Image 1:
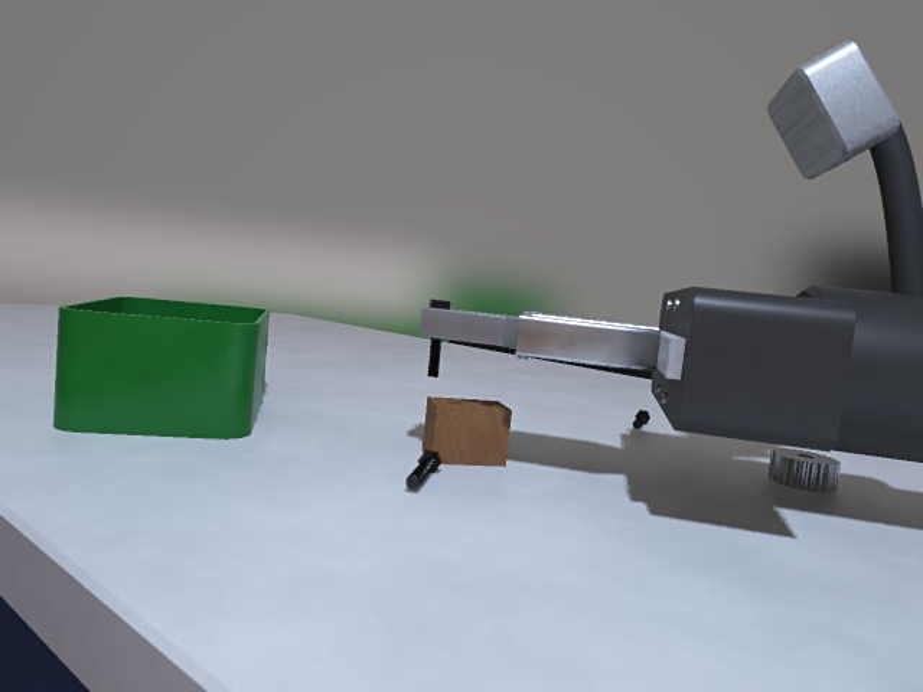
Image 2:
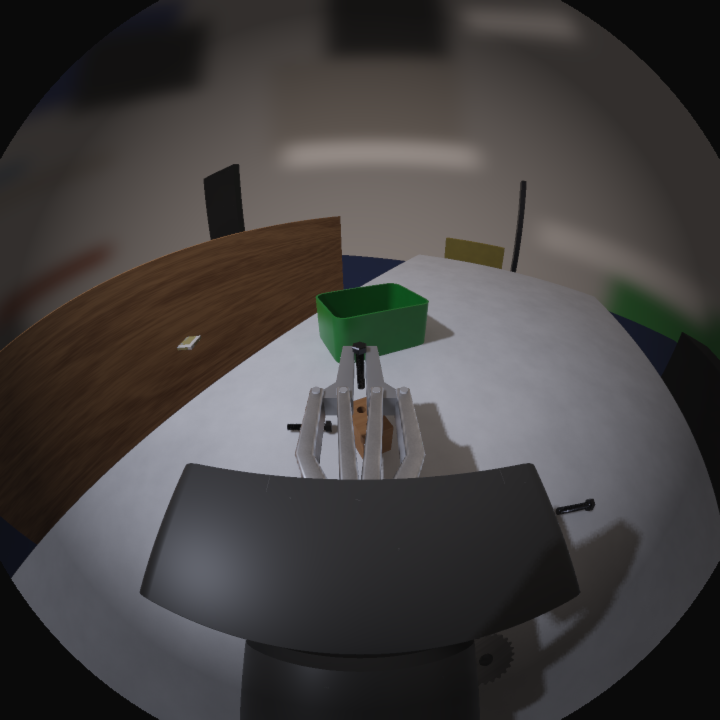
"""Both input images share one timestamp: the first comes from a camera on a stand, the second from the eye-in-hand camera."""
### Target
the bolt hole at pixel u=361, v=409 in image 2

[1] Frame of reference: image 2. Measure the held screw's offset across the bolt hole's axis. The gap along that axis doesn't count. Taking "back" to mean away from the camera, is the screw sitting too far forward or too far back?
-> too far back
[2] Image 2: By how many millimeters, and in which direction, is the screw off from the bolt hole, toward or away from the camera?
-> 12.6 mm away from the camera
